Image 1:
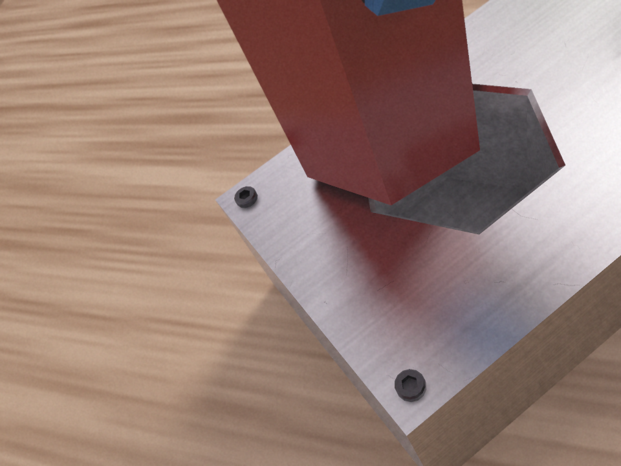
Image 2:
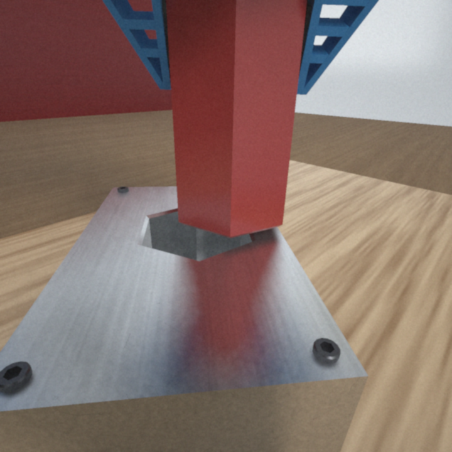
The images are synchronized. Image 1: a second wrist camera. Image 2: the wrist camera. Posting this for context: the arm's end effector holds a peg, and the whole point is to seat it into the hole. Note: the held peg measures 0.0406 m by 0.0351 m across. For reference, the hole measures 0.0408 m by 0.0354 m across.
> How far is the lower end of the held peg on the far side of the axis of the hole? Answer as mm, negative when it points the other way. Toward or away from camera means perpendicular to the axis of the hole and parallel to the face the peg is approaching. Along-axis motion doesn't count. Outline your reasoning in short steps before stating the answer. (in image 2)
Image 2: tip at (230, 214), hole at (197, 227)
Image 1: tip at (390, 130), hole at (453, 149)
Let g be the gap along the axis, d the offset away from image 2's camera, and s the offset to the right in image 2
s ≈ 12.0 mm
In image 2 it looks 4.2 mm out along the axis: 0.89 g + 0.45 d - 0.03 s = 4.2
In image 1 it looks -12.3 mm across the axis (right is positive): -0.85 d - 0.52 s = -12.3
Solving: g = 1.5 mm, d = 7.1 mm
=> +7.1
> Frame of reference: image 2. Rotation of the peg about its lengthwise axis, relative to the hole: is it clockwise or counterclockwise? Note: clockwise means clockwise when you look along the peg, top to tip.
clockwise
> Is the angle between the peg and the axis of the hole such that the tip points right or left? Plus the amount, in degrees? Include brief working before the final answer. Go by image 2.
Tip at (230, 214)
50 mm back along its center line: (234, 60)
If it were straight, that would be at (236, 59)
The difference has a component of 1.5 px left
At about 3.37 px/mm, that's 1.5 / 3.37 = 0.4 mm
Its top leans asin(0.4 / 50) = 0° that way
=> 0 degrees
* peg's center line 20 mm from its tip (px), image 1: (369, 58)
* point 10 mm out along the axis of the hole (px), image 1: (448, 114)
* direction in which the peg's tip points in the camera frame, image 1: [0.30, 0.53, 0.79]
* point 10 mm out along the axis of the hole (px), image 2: (196, 200)
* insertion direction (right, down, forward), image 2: [-0.03, 0.89, 0.45]
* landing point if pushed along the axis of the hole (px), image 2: (230, 218)
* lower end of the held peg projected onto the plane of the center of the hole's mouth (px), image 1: (391, 135)
